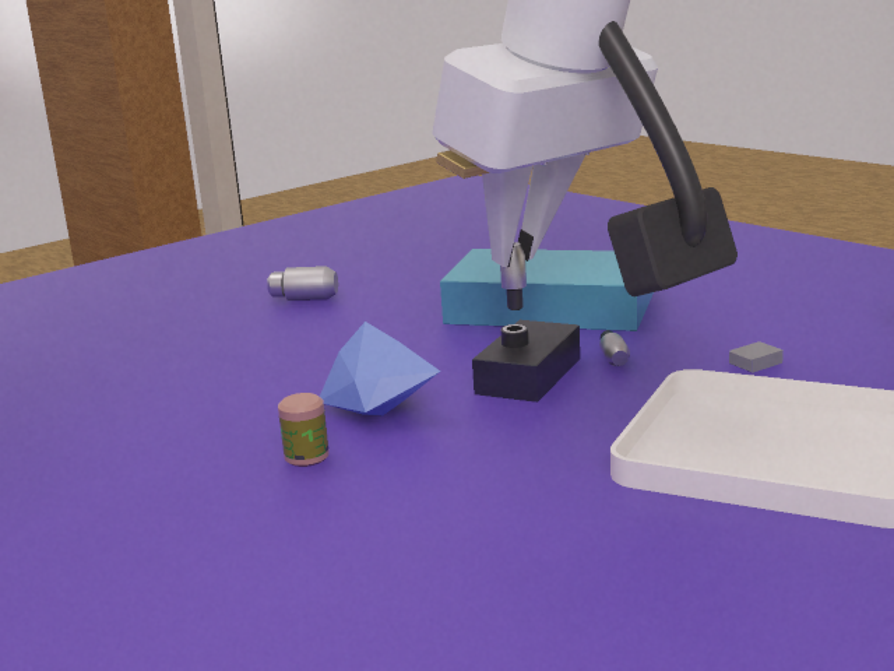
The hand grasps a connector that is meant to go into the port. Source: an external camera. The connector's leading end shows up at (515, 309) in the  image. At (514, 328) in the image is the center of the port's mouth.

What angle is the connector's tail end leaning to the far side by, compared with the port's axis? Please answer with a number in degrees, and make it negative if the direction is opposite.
2
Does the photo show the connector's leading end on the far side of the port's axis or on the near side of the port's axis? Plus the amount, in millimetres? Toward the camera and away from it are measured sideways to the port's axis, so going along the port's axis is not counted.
Can't tell exactly from this view: probably between 4.0 mm to the far side and 15.0 mm to the far side. A closer look or another angle would help.
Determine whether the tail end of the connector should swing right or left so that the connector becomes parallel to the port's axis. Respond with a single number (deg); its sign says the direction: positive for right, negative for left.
0
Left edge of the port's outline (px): (506, 328)
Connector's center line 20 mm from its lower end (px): (513, 276)
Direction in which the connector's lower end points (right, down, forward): [0.07, 0.95, 0.29]
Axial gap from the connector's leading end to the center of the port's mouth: 9.6 mm
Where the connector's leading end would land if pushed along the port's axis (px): (516, 324)
